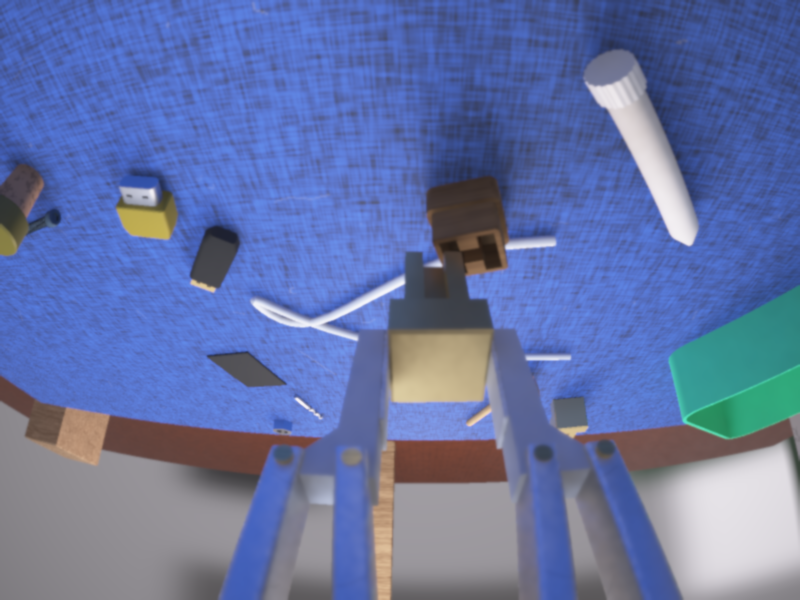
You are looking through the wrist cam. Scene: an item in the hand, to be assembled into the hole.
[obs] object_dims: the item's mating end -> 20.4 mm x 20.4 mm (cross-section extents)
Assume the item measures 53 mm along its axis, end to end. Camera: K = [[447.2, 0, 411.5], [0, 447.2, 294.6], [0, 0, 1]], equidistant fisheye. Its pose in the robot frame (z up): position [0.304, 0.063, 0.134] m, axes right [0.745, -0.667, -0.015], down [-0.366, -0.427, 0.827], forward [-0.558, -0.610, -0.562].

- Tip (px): [432, 273]
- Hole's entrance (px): [471, 255]
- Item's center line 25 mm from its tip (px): [435, 312]
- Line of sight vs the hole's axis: 51°
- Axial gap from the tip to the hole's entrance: 6 mm
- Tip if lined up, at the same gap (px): [472, 267]
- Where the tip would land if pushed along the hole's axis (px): [432, 262]
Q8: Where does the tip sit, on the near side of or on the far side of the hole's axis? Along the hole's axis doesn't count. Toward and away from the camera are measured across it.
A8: Far side
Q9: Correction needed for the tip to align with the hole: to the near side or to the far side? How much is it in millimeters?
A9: 3 mm to the near side
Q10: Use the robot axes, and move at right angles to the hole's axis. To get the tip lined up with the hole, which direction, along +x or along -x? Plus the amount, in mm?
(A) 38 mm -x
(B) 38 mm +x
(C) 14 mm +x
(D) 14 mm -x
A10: C
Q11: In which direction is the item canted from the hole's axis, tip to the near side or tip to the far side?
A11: Far side
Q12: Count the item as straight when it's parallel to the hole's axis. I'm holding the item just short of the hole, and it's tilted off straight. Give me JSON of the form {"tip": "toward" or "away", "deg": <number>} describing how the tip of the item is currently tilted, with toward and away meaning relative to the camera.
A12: {"tip": "away", "deg": 22}
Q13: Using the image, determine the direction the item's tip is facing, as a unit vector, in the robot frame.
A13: [-0.26, -0.27, -0.93]
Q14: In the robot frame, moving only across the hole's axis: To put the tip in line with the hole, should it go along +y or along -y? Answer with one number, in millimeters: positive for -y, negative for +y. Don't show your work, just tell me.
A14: 7
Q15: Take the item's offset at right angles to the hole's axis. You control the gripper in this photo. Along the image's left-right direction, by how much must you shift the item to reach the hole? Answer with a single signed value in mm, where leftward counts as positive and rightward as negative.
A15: -15 mm
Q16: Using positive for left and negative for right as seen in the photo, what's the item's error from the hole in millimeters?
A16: +15 mm
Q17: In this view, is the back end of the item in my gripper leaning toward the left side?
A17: No
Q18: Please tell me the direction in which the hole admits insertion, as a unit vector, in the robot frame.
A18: [0.00, 0.00, -1.00]
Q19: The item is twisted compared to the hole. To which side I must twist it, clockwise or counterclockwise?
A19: Counterclockwise
